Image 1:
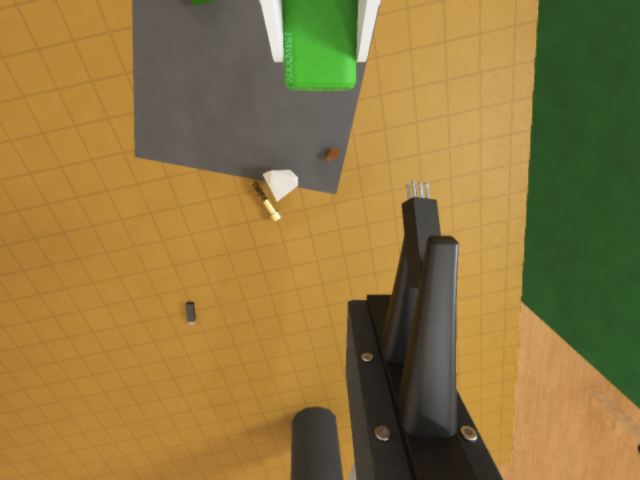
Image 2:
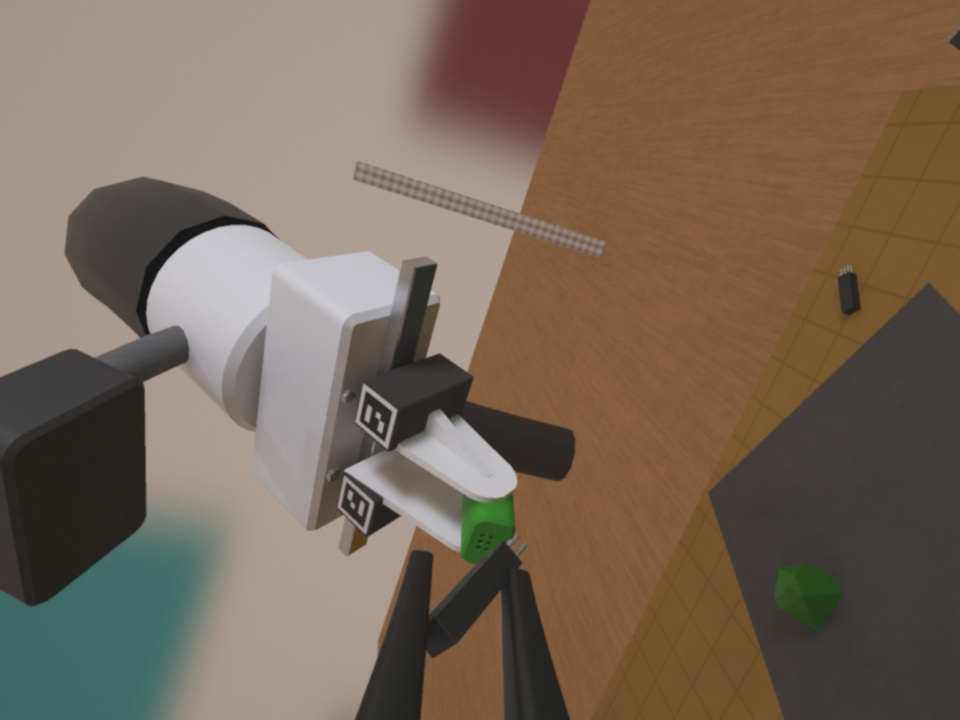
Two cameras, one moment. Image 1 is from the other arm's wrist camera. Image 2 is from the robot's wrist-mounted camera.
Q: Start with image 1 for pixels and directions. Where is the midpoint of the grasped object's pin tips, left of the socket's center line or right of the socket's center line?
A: Right
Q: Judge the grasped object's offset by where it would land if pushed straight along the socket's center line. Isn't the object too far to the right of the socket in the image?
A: Yes
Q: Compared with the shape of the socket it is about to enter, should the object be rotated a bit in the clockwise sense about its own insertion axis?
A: No
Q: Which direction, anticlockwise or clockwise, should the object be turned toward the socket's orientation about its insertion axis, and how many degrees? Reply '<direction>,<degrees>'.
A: anticlockwise,22.2
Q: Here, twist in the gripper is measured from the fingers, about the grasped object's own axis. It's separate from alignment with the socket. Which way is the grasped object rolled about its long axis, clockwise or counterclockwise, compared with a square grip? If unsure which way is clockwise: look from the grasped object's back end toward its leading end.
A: Clockwise
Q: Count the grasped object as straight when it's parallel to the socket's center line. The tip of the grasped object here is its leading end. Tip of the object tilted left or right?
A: Left
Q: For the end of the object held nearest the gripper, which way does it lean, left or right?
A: right
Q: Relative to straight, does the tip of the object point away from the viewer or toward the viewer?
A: away
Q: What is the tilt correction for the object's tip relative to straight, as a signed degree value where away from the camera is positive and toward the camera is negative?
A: -32.2°
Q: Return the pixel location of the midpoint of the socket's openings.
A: (322, 88)
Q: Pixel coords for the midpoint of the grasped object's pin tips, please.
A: (416, 183)
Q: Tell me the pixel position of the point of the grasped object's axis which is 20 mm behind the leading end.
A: (423, 245)
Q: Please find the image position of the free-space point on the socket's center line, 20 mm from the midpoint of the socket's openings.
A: (322, 159)
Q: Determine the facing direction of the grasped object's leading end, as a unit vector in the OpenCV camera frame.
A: [-0.03, -0.97, 0.23]
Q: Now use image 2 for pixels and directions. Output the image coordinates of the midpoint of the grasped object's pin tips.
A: (515, 545)
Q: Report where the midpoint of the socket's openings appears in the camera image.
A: (484, 542)
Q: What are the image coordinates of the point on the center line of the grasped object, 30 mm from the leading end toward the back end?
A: (441, 630)
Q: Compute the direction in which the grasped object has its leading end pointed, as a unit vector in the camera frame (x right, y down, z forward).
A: [0.51, -0.28, 0.81]
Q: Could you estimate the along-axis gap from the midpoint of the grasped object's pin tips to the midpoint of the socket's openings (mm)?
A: 27.0 mm
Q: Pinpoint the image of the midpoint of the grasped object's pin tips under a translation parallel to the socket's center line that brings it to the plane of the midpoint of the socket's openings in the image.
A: (509, 467)
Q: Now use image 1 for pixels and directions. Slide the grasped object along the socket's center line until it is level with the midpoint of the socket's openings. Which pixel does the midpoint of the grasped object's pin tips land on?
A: (426, 88)
